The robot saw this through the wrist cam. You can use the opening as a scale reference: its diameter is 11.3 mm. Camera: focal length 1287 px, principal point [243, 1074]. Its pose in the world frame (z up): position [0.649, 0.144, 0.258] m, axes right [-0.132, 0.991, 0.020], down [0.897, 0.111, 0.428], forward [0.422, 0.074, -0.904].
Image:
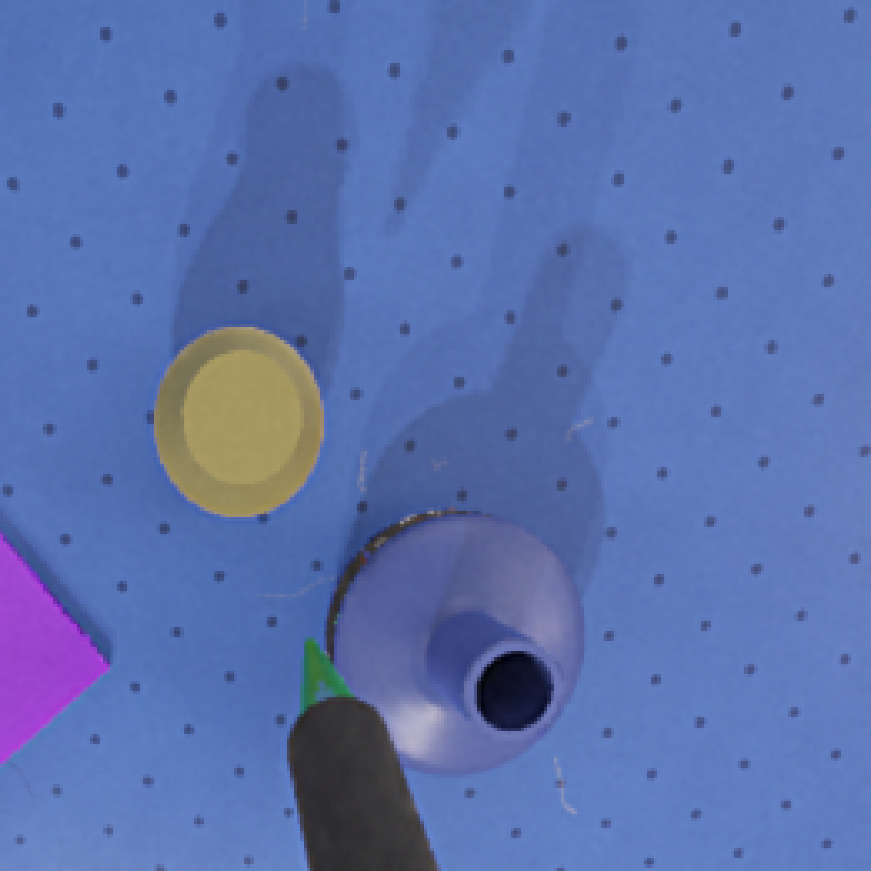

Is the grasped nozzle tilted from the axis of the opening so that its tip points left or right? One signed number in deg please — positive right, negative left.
-2
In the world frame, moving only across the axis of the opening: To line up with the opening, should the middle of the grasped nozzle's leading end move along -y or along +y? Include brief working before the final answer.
Move right ≈ 29.4 mm, along [-0.13, 0.99, 0.00]
Move down in the image ≈ 6.5 mm, along [0.99, 0.13, 0.00]
y: 29.4 × 0.99 + 6.5 × 0.13 = 30.0 mm
So: +y
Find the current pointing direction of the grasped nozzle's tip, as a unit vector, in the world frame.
[-0.19, -0.05, -0.98]
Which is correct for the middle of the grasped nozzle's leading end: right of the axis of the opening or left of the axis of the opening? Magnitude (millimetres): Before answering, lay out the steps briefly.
Tip at [310, 644], opening at [514, 691]
Gap along the axis ≈ 0.3 mm
Pushed straight in, it lands at [310, 644]
Its miss has a component of 206.4 px left
Scale that way ≈ 7.02 px/mm
Offset = 206.4 / 7.02 = 29.4 mm
So: Left, 29.4 mm
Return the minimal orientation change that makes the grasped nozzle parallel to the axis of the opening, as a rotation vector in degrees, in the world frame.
[3, -11, 0]
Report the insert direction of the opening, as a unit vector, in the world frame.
[0.00, 0.00, -1.00]
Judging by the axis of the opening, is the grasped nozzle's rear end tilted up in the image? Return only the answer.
No
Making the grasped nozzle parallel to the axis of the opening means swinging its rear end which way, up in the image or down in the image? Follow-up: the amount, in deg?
Up, 11 degrees
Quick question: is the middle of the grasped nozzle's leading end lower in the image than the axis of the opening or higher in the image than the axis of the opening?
Higher
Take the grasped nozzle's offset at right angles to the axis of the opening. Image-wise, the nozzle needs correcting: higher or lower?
Lower
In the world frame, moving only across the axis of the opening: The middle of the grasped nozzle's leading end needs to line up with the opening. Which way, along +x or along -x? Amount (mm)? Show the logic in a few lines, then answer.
Move right ≈ 29.4 mm, along [-0.13, 0.99, 0.00]
Move down in the image ≈ 6.5 mm, along [0.99, 0.13, 0.00]
x: 29.4 × -0.13 + 6.5 × 0.99 = 2.6 mm
So: +x, 2.6 mm
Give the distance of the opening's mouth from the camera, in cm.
19.6 cm
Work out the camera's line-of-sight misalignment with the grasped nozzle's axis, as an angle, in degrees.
19 degrees
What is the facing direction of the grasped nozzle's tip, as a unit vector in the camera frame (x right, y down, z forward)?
[-0.05, -0.60, 0.80]
